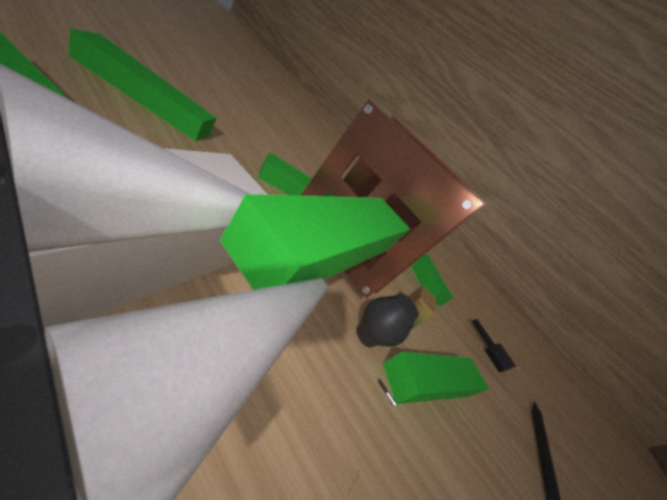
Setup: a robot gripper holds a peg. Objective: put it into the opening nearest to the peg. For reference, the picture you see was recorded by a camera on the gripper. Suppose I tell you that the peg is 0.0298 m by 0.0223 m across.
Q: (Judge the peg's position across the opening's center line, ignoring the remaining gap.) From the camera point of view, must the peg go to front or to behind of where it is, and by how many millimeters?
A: To front, 3.7 mm

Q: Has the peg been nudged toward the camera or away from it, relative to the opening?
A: Away from it

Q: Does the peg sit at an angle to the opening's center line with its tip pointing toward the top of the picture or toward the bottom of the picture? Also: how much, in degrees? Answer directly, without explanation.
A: 0 degrees
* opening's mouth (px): (396, 217)
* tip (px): (384, 224)
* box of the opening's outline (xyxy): [372, 192, 421, 242]
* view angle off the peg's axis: 21 degrees
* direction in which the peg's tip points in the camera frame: [0.53, -0.16, 0.83]
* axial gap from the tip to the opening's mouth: 16.6 mm
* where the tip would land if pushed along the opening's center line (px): (392, 222)
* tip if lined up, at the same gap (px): (388, 219)
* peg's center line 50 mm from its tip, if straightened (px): (351, 231)
